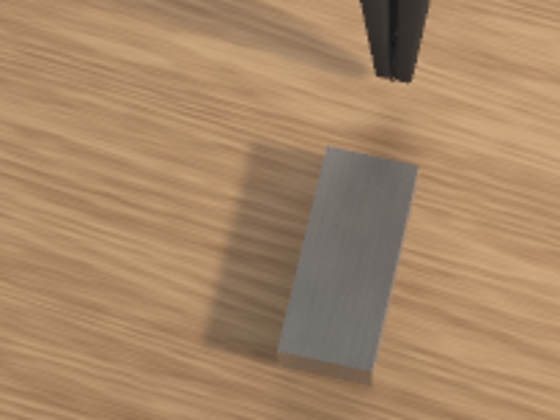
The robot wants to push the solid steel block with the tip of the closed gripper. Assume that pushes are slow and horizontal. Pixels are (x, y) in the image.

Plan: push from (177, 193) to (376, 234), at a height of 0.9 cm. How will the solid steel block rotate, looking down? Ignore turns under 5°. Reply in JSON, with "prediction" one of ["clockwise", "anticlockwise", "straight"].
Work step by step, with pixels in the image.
In the image, it goes mostly right.
The center of mass is at (349, 266).
The push's line passes above the center of mass.
Pushing right, above the center of mass, turns it clockwise.
Answer: {"prediction": "clockwise"}
